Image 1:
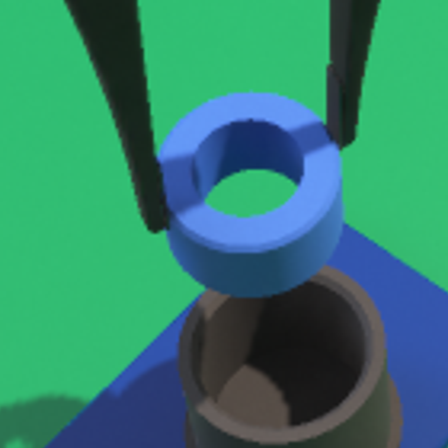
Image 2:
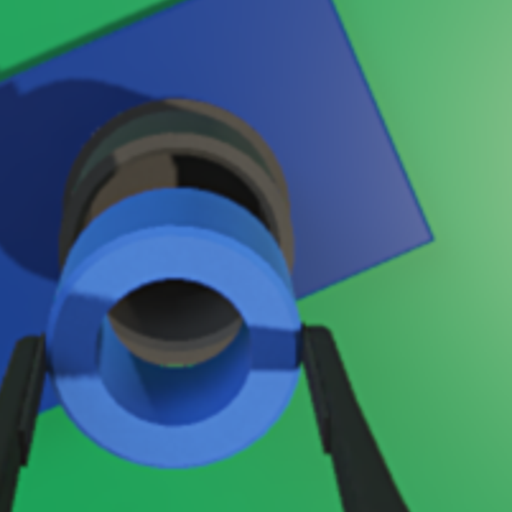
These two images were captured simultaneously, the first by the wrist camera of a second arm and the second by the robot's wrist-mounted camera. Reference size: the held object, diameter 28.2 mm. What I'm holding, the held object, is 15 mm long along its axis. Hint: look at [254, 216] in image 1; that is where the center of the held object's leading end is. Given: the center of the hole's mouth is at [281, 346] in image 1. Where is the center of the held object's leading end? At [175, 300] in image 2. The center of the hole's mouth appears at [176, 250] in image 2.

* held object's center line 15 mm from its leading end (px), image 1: [247, 167]
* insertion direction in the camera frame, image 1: [0.04, 0.67, 0.74]
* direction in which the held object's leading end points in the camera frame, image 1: [0.01, 0.61, 0.80]
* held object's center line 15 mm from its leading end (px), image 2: [174, 352]
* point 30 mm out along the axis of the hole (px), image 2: [177, 308]
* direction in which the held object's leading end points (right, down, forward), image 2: [-0.02, -0.17, 0.99]
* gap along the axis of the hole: 35.8 mm
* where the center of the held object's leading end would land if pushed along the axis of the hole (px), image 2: [175, 231]
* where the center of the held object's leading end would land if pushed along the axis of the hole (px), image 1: [273, 334]
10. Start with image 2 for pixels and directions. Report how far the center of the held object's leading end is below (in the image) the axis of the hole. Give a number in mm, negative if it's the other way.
-2.8
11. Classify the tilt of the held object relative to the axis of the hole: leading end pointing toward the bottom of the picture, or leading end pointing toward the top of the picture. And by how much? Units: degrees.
up, 5.3°
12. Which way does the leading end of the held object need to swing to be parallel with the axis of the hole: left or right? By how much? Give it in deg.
left, 0.9°
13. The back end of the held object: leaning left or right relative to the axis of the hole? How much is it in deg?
left, 0.9°
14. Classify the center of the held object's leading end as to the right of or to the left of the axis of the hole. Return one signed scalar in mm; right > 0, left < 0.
-0.2
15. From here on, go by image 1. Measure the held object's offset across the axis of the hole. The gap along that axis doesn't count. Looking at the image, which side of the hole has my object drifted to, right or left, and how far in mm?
Left, 1.0 mm
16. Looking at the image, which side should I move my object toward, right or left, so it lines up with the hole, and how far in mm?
Right, 1.0 mm
